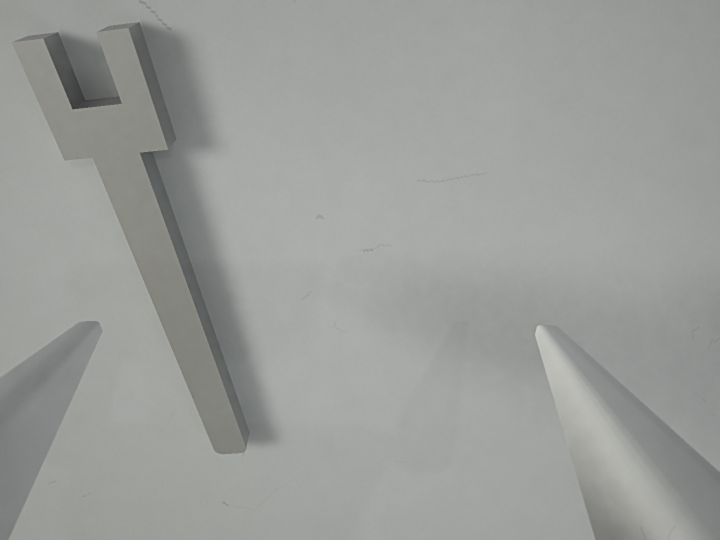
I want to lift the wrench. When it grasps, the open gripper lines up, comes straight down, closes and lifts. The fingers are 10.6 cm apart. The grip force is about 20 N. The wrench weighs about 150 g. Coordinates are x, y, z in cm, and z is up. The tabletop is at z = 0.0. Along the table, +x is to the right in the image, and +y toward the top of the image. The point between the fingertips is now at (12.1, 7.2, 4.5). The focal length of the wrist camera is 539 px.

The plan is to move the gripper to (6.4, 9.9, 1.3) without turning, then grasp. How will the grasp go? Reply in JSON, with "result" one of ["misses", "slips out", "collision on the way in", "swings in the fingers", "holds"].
{"result": "misses"}

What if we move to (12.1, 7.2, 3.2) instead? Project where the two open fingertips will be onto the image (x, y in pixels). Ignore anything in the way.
(120, 295) and (523, 299)

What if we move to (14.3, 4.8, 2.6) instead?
(221, 348) and (577, 351)

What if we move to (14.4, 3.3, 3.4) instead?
(224, 400) and (575, 403)
